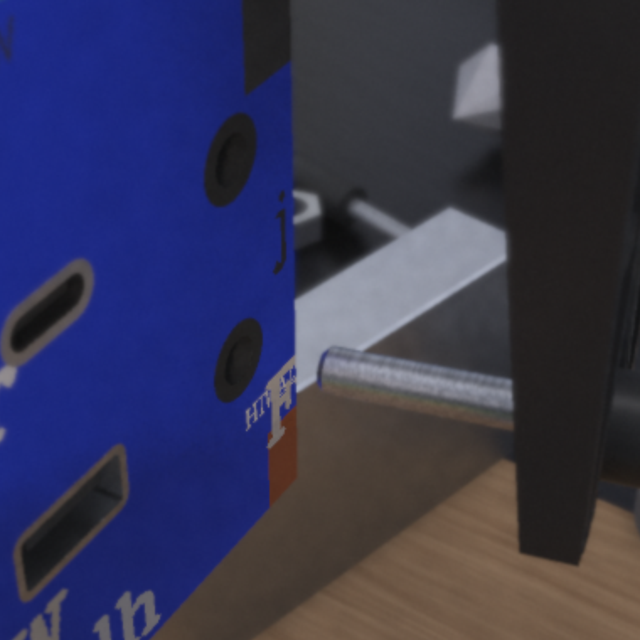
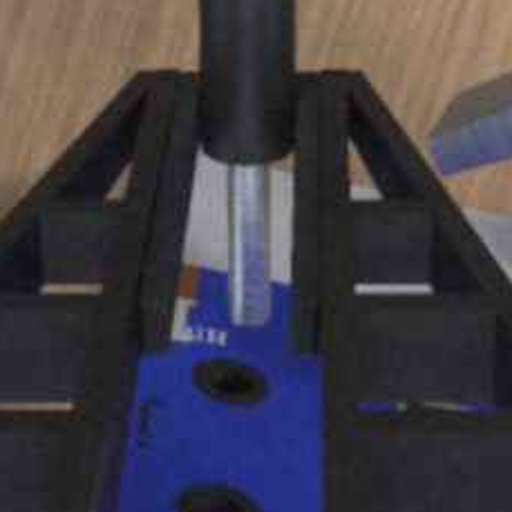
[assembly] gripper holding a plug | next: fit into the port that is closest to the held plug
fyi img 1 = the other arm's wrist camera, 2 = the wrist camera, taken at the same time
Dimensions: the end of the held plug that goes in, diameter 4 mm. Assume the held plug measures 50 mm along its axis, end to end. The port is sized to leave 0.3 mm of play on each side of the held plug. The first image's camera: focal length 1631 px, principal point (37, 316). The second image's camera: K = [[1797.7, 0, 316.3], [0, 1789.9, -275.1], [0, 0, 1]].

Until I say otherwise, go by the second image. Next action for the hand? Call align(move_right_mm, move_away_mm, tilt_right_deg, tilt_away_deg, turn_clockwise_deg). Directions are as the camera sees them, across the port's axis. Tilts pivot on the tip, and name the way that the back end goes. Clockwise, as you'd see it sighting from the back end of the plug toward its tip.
align(-0.5, 2.6, 12, 1, 0)
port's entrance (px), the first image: (238, 360)
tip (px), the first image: (321, 368)
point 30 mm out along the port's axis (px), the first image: (572, 480)
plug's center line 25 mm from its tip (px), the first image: (638, 429)
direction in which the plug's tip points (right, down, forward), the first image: [-0.90, -0.17, 0.41]
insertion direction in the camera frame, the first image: [-0.78, -0.29, 0.55]
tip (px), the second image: (249, 320)
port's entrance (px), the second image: (230, 381)
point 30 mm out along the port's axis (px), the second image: (295, 100)
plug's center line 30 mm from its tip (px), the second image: (247, 23)
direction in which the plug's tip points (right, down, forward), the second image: [0.00, 0.98, 0.21]
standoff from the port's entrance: 8.4 mm
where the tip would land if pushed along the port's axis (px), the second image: (231, 397)
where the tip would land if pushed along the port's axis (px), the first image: (235, 337)
